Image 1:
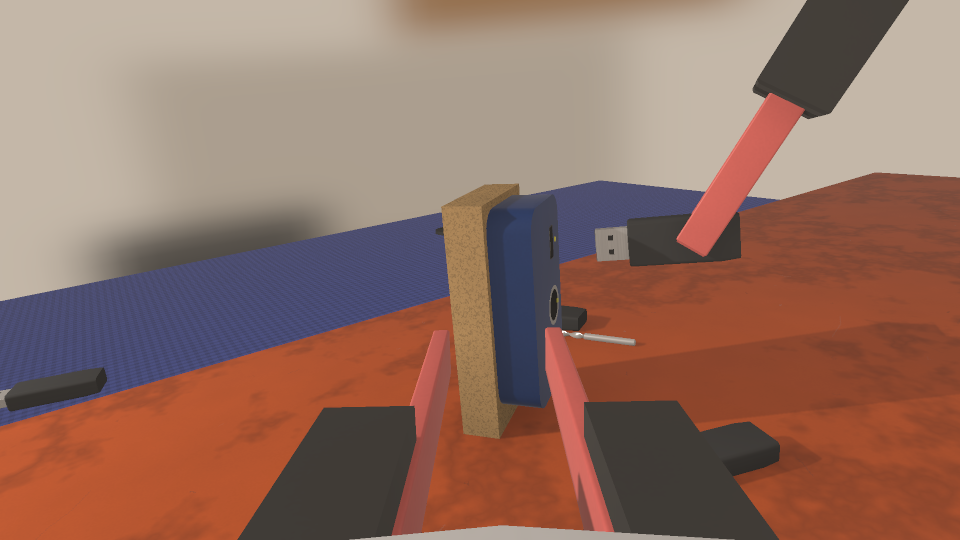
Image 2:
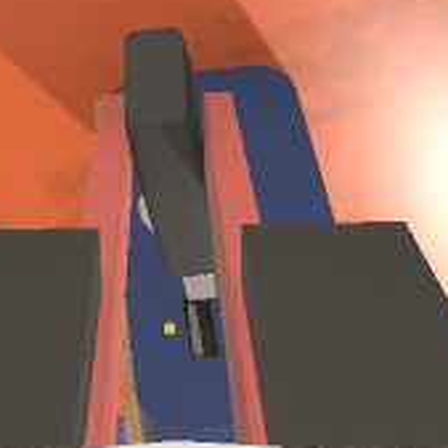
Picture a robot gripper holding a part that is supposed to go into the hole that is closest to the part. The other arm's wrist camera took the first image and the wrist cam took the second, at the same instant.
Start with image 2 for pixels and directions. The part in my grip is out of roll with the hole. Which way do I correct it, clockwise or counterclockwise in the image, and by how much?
Counterclockwise, by 6°.
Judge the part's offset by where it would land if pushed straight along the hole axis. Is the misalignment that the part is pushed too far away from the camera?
Yes
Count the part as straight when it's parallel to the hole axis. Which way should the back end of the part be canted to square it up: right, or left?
It should be canted right.
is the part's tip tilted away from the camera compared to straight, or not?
yes
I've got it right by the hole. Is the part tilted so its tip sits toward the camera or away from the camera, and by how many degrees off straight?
Tip away from the camera, 4°
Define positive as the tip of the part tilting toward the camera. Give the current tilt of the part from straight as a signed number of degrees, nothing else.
-4
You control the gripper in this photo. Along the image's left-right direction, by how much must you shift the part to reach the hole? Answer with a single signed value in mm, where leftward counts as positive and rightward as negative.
+1 mm
